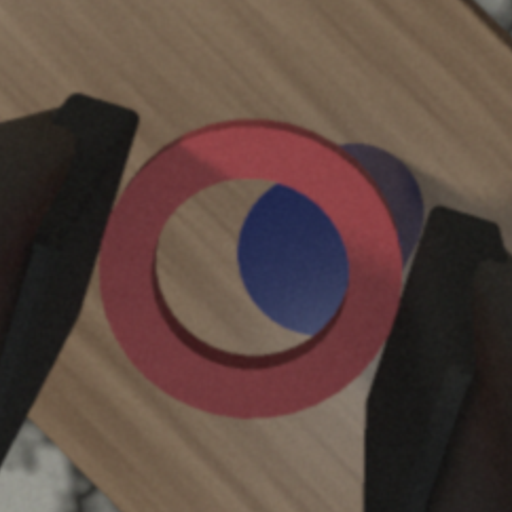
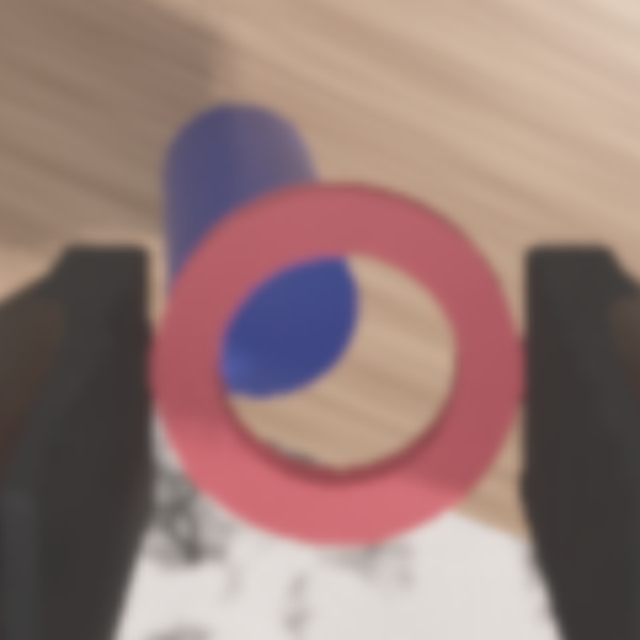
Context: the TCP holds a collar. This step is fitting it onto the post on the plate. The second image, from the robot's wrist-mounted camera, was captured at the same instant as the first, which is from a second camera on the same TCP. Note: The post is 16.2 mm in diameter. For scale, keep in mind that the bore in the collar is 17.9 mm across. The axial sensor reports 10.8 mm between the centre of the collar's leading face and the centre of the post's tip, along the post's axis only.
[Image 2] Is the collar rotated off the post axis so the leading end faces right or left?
Right
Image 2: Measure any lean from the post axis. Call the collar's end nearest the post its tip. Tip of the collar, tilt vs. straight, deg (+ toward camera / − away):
-7°
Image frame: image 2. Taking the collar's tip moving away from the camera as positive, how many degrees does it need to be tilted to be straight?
-7°
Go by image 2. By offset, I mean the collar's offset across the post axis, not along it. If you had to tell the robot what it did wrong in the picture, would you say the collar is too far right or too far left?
I'd say it's too far right.
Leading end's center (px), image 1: (253, 262)
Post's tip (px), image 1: (319, 254)
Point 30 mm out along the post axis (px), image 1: (275, 305)
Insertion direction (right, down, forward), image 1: [0.08, -0.02, 1.00]
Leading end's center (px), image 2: (337, 354)
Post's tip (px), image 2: (264, 310)
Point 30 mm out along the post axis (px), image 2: (300, 499)
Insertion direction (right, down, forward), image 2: [-0.12, -0.26, 0.96]
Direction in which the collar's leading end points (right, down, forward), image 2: [0.00, -0.16, 0.99]
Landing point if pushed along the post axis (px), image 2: (321, 298)
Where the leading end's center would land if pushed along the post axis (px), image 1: (270, 246)
